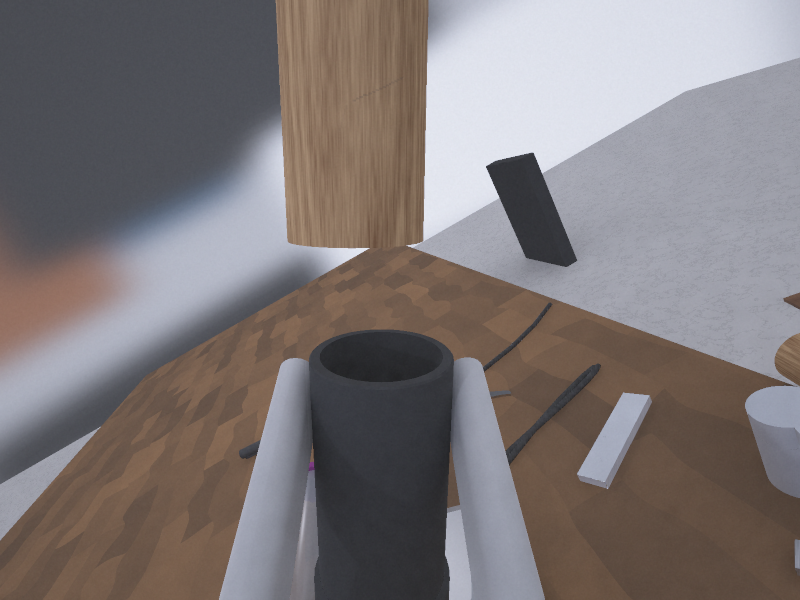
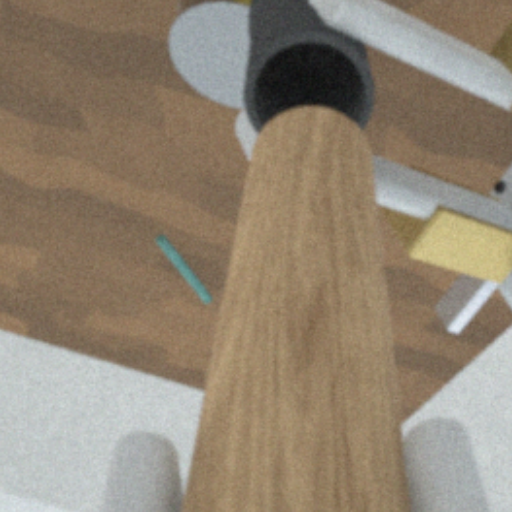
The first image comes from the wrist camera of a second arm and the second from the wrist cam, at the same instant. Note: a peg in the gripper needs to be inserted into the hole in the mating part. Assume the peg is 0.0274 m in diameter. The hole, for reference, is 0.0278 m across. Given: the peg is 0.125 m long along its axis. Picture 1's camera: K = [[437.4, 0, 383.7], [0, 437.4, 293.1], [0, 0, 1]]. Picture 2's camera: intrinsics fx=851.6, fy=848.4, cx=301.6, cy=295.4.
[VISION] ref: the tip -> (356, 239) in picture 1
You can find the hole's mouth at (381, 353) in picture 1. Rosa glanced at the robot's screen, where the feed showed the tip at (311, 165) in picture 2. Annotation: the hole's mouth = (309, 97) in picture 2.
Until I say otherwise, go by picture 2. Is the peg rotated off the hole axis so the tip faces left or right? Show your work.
Tip at (311, 165)
50 mm back along its center line: (306, 279)
If it were straight, that would be at (317, 285)
The difference has a component of 10.2 px left
At about 5.71 px/mm, that's 10.2 / 5.71 = 1.8 mm
Its tail end leans asin(1.8 / 50) = 2° that way, so its tip points right
Final answer: right
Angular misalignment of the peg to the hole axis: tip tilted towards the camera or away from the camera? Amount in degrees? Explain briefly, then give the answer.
Tip at (311, 165)
50 mm back along its center line: (306, 279)
If it were straight, that would be at (317, 285)
The difference has a component of 6.2 px towards the camera
At about 4.78 px/mm, that's 6.2 / 4.78 = 1.3 mm
Its tail end leans asin(1.3 / 50) = 1° that way, so its tip points away from the camera
Final answer: 1 deg away
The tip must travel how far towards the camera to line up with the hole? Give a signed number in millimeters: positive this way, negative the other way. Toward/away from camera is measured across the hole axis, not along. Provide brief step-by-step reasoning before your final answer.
Picture 2: tip at (311, 165), hole at (309, 97)
Picture 1: tip at (356, 239), hole at (381, 353)
Let g be the gap along the axis, d the offset away from picture 2's camera, and s the offset to the right in picture 2
s ≈ -0.2 mm
In picture 2 it looks 14.8 mm out along the axis: 0.35 g + 0.94 d = 14.8
In picture 1 it looks 23.1 mm out along the axis: 0.92 g - 0.21 d - 0.34 s = 23.1
Solving: g = 26.4 mm, d = 5.9 mm
Final answer: 5.9
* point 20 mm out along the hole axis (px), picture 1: (381, 267)
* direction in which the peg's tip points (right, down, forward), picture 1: [0.00, 0.97, 0.23]
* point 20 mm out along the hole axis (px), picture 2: (310, 129)
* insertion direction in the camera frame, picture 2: [-0.01, -0.55, 0.83]
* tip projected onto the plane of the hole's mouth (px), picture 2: (309, 120)
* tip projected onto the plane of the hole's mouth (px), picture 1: (358, 359)
